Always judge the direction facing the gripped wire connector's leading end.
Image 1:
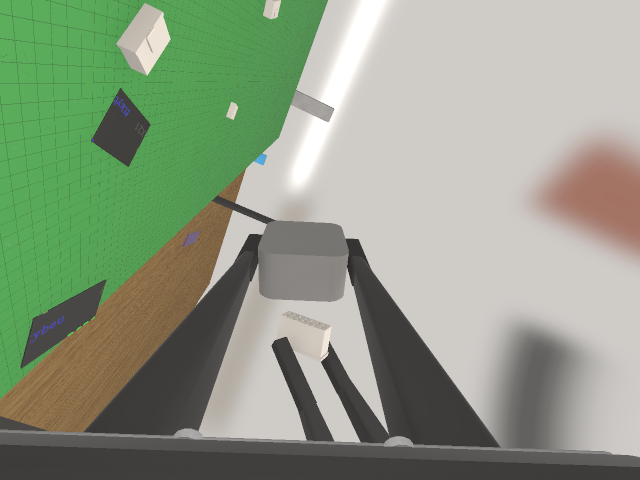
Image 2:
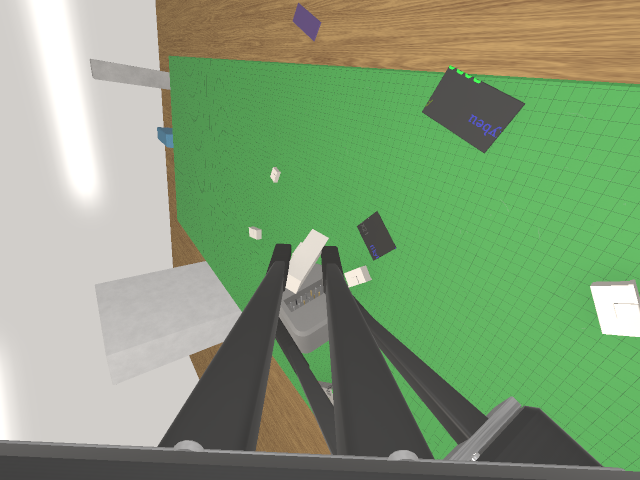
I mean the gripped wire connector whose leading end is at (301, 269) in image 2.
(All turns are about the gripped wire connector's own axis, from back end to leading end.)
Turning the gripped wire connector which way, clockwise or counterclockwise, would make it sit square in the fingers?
Clockwise
